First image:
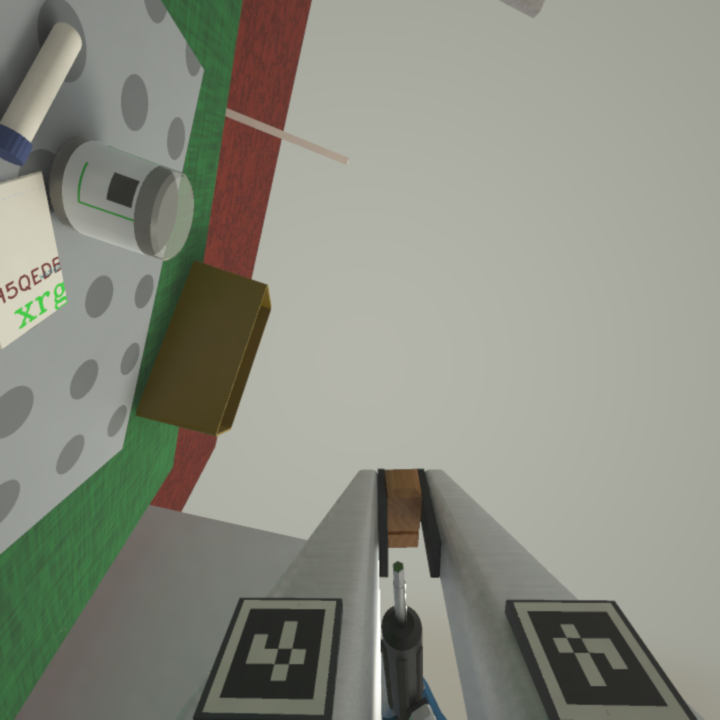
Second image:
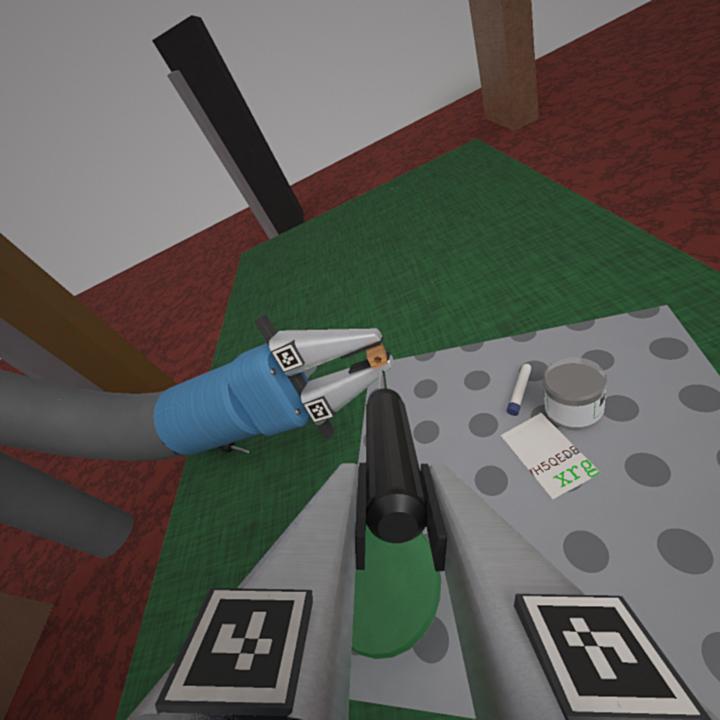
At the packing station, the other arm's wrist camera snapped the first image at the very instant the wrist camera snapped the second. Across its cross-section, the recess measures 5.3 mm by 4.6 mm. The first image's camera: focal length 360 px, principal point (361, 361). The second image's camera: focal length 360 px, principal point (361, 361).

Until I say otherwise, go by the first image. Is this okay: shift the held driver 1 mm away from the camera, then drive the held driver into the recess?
Not yet. That move goes the wrong way. Tilt the held driver's tail end 3 degrees left, pivoting on its leading end. Shift the held driver 1 mm toward the camera. Then guide it straight in.
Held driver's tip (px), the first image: (398, 566)
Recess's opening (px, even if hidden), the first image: (400, 532)
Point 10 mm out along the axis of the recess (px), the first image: (399, 551)
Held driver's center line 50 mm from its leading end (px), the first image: (402, 636)
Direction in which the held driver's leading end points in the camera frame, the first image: [-0.08, -0.86, -0.50]
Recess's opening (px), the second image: (377, 360)
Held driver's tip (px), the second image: (381, 372)
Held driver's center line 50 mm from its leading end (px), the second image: (385, 413)
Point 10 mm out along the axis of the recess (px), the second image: (378, 366)
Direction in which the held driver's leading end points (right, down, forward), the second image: [0.01, -0.32, 0.95]
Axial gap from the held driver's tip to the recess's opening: 20 mm
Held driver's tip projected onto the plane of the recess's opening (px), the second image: (379, 359)
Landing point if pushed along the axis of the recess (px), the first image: (399, 529)
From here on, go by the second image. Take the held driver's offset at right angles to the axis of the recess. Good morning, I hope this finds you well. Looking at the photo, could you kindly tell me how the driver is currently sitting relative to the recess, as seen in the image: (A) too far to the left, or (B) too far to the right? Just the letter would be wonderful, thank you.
B
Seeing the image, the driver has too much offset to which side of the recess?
The right
